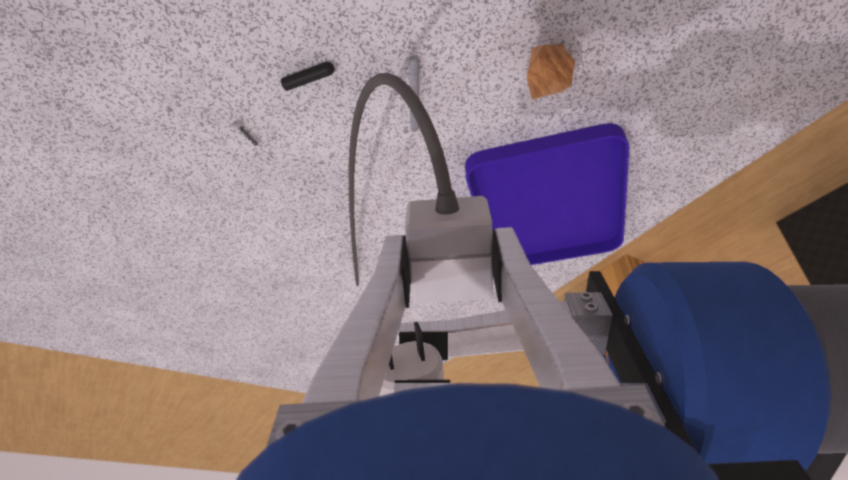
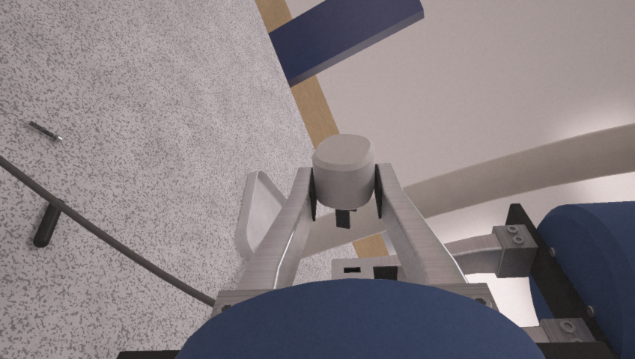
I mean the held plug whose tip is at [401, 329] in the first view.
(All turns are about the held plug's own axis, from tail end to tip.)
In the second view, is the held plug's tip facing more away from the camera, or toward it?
Away

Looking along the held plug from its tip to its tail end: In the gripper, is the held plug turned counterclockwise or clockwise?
Counterclockwise
